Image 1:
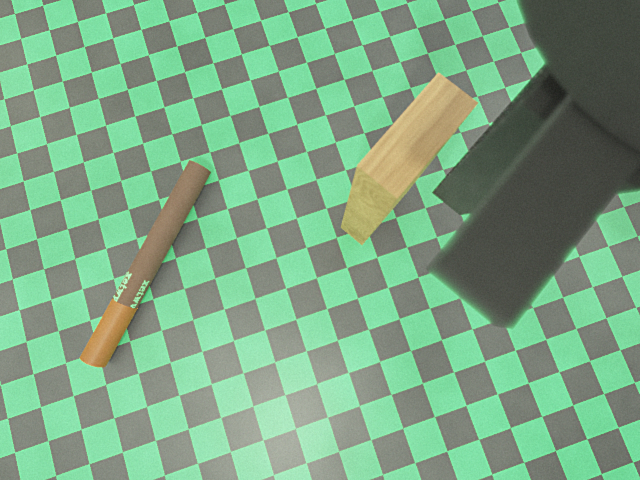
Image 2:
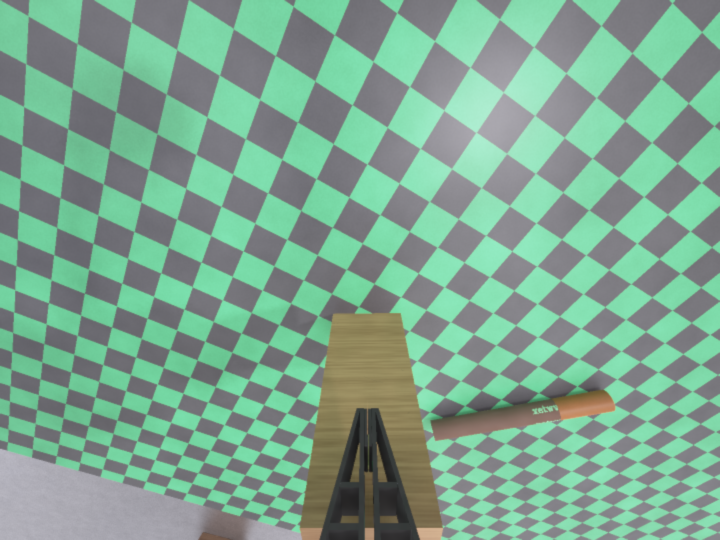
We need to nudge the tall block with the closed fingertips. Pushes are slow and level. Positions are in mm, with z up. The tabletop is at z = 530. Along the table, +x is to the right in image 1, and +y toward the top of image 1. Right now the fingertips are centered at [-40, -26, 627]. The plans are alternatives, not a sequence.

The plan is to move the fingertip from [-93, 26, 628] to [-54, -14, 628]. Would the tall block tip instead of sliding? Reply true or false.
true

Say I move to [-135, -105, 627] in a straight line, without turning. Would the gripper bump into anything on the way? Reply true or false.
false

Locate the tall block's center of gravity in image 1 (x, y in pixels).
[389, 183]

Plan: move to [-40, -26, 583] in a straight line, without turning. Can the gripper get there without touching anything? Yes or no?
Yes
